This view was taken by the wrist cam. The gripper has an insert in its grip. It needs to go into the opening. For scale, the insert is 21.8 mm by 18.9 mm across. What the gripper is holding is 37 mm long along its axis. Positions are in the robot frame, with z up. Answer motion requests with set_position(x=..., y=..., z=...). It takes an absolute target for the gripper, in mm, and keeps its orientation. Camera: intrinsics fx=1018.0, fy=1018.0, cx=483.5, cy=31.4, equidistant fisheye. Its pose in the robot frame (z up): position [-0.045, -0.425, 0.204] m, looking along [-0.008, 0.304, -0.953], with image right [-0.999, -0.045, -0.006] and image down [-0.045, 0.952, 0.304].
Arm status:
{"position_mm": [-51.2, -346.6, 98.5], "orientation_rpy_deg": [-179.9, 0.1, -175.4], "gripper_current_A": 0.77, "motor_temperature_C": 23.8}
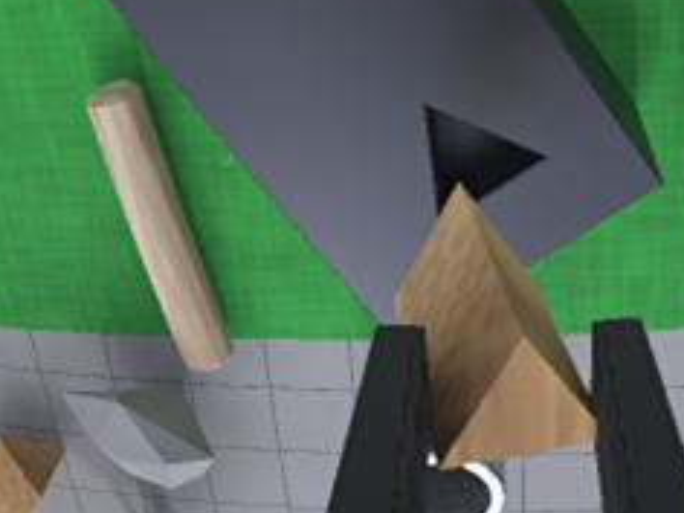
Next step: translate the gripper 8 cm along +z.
set_position(x=-51.2, y=-346.6, z=178.5)

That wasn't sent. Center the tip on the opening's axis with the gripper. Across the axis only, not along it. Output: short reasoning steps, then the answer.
Now at [-51.2, -346.6, 98.5]
Move by [-0.8, 0.7, 0.0]
x: -51.2 - 0.8 = -52.0
y: -346.6 + 0.7 = -345.9
z: 98.5 + 0.0 = 98.5
So: set_position(x=-52.0, y=-345.9, z=98.5)
